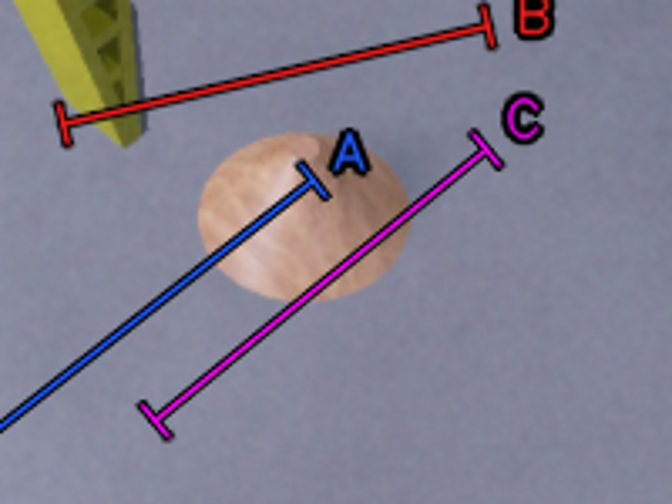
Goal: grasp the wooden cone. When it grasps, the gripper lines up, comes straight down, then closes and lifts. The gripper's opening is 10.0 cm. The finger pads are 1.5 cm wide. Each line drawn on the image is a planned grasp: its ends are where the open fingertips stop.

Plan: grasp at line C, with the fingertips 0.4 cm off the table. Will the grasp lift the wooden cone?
No
